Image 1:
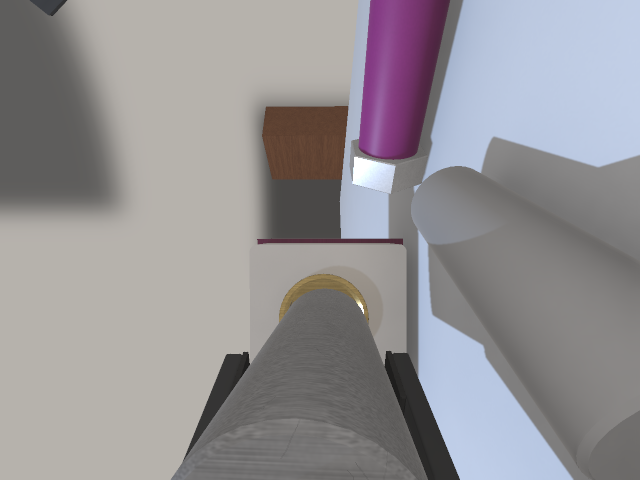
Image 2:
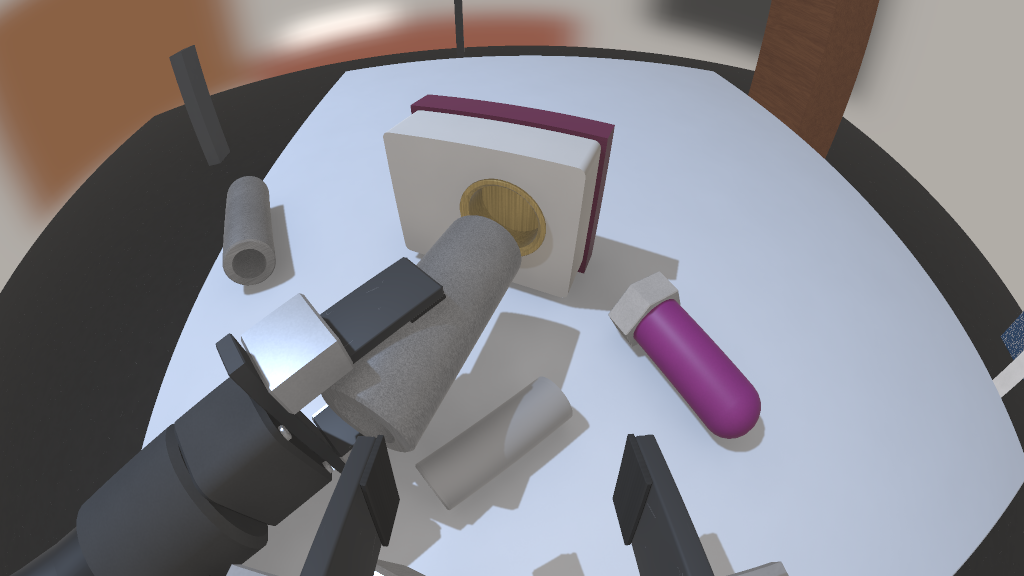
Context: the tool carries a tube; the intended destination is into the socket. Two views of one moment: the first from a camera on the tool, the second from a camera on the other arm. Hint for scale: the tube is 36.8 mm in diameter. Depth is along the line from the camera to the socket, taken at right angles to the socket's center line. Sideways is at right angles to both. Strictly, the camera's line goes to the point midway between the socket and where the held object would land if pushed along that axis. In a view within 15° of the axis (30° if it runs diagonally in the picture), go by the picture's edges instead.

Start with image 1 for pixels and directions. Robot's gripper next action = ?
Tilt the tube's rear end 3° to the right, pivoting on its tip. Move the tube 1 mm further from the camera. Then push it straight in.
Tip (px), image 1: (325, 331)
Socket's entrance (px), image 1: (323, 319)
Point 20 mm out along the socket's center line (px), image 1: (324, 332)
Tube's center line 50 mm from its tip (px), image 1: (317, 391)
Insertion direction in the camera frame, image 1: [0.01, -0.02, 1.00]
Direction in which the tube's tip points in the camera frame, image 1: [0.06, 0.00, 1.00]
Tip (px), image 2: (483, 250)
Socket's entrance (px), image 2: (500, 221)
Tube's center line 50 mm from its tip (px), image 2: (426, 329)
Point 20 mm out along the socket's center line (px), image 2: (482, 246)
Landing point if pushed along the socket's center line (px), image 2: (502, 222)
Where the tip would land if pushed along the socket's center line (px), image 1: (324, 316)
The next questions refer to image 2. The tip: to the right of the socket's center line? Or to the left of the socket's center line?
Right
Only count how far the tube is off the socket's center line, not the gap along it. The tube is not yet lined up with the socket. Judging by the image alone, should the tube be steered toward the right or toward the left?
Toward the left
